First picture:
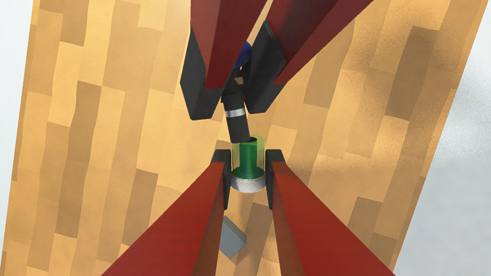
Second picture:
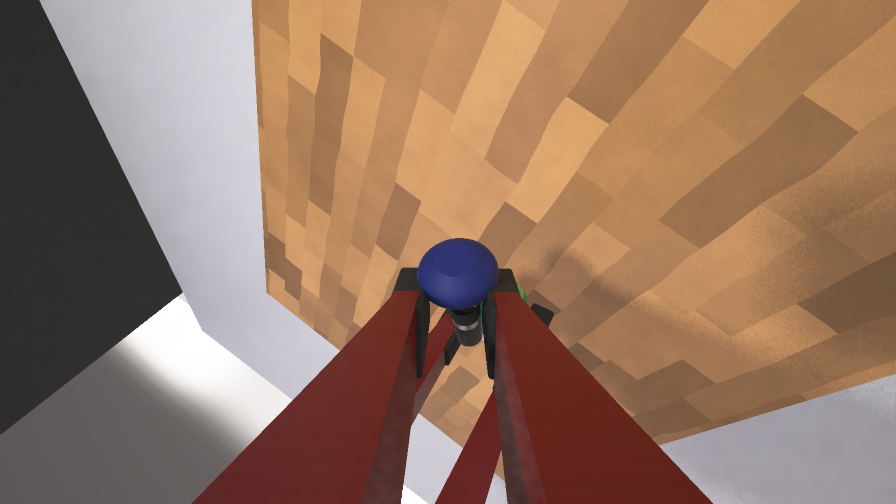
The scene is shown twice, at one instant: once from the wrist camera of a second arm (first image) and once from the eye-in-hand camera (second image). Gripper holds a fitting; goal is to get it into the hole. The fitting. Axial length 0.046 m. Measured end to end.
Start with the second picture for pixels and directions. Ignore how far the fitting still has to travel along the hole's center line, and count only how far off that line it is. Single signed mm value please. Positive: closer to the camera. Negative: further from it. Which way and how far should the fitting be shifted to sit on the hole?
-19.4
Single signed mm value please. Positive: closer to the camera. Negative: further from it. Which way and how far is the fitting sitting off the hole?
19.4
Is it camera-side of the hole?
Yes.
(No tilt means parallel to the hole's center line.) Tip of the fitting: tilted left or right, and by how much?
Right by 7°
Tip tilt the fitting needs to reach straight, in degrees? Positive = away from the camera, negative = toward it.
+8°
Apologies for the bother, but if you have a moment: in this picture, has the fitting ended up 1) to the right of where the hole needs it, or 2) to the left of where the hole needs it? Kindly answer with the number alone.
2
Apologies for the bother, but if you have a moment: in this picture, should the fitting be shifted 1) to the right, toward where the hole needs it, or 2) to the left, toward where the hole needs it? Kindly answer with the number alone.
1
